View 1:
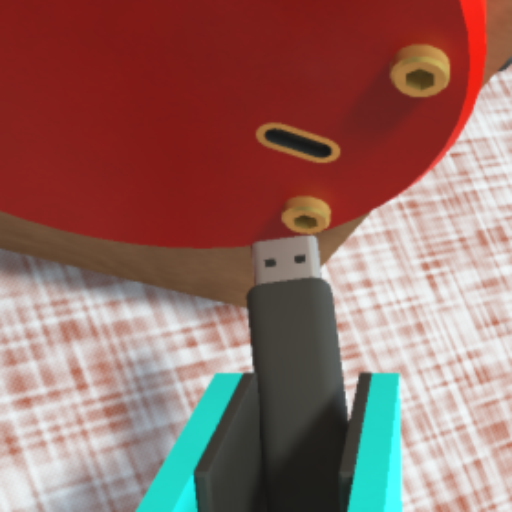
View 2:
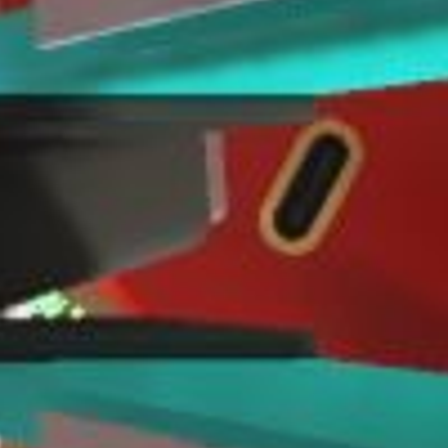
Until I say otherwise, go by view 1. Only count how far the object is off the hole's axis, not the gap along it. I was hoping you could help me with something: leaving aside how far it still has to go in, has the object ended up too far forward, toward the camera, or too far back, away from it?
back

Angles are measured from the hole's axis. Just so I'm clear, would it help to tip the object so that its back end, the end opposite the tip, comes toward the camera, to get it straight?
Yes

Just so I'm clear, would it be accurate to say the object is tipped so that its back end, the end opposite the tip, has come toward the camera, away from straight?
No

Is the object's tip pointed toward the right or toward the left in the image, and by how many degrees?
Toward the left, 9.0°

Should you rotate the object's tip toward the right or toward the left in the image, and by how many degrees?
Toward the right, 9.0°

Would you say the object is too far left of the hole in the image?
Yes

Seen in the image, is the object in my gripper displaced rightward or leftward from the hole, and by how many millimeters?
Leftward, 1 mm

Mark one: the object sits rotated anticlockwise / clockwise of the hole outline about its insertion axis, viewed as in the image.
anticlockwise

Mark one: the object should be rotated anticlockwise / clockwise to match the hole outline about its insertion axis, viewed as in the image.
clockwise

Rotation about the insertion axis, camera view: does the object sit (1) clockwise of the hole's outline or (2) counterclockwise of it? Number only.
2
